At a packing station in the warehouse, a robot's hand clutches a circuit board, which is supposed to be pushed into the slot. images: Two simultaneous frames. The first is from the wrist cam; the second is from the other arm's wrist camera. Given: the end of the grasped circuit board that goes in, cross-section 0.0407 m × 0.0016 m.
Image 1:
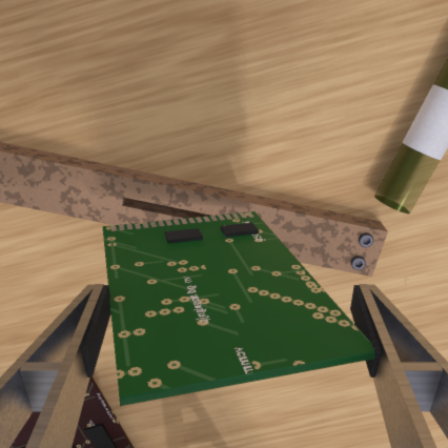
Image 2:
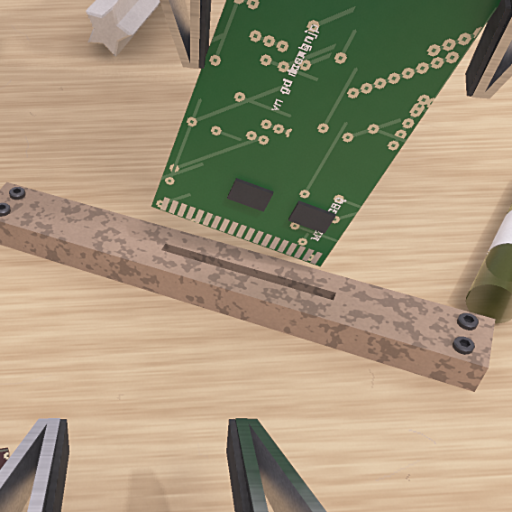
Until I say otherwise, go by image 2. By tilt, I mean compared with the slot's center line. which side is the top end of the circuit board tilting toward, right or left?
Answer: right

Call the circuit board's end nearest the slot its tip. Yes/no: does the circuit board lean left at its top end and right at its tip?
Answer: no

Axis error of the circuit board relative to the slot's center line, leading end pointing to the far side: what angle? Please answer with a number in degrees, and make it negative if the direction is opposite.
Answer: +1

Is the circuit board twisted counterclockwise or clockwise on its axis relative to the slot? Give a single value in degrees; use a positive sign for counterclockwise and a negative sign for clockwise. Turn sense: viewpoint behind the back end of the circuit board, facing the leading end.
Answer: +12

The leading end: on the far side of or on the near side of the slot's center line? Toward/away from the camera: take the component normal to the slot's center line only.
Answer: Far side

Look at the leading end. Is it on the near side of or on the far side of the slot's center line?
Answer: Far side
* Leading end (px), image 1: x=181, y=221
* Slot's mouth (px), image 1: x=195, y=216
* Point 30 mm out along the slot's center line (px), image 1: x=186, y=263
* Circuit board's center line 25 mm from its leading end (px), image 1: x=201, y=262
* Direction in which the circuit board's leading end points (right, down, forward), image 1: [-0.27, -0.36, 0.90]
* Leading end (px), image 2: x=236, y=235
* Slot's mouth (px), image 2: x=246, y=270
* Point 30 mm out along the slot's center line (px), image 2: x=261, y=160
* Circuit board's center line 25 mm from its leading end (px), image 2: x=282, y=146
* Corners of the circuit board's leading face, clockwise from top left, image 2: x=152, y=203, x=319, y=262, x=319, y=267, x=151, y=207
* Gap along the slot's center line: 8.5 mm
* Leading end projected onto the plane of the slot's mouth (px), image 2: x=233, y=263
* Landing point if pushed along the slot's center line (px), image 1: x=184, y=210

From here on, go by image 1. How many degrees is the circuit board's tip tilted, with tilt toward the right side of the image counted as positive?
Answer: -15°

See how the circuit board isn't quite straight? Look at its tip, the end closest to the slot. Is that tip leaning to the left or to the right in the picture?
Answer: Left
